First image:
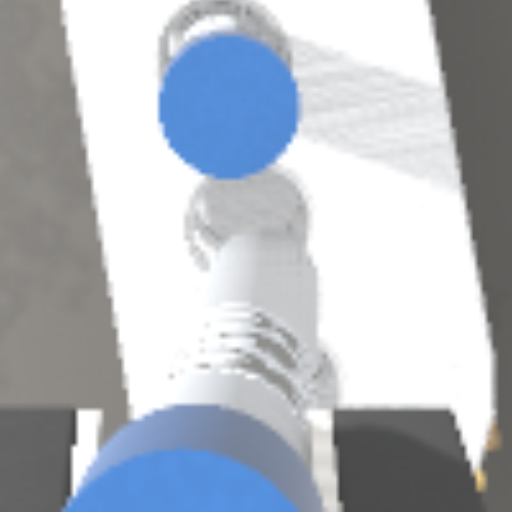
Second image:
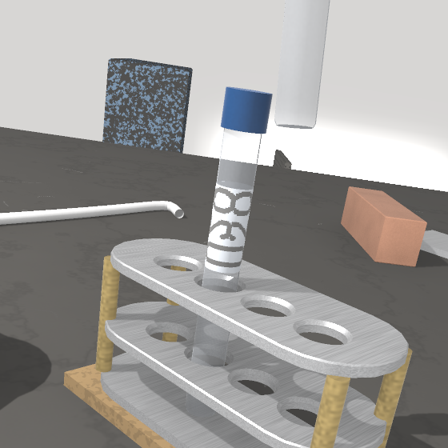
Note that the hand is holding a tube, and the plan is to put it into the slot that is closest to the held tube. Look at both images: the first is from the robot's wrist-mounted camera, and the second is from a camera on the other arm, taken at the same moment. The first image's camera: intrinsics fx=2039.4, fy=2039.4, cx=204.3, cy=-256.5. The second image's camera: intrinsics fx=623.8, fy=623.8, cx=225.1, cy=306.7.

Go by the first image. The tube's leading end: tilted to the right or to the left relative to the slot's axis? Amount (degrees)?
right, 4°
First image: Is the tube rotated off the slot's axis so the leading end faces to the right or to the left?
right
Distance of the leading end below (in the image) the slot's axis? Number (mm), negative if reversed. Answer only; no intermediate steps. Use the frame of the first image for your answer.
-1.9
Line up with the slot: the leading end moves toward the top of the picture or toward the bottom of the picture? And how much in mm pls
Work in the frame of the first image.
down, 1.9 mm
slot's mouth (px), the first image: (252, 226)
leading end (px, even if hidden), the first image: (263, 285)
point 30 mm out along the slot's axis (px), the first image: (260, 279)
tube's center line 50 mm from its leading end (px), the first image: (232, 405)
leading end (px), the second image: (294, 126)
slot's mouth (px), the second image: (267, 305)
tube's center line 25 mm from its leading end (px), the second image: (307, 4)
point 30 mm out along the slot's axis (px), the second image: (289, 186)
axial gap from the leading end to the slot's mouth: 43.3 mm
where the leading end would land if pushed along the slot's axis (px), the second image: (262, 302)
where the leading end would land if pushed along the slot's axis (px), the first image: (251, 207)
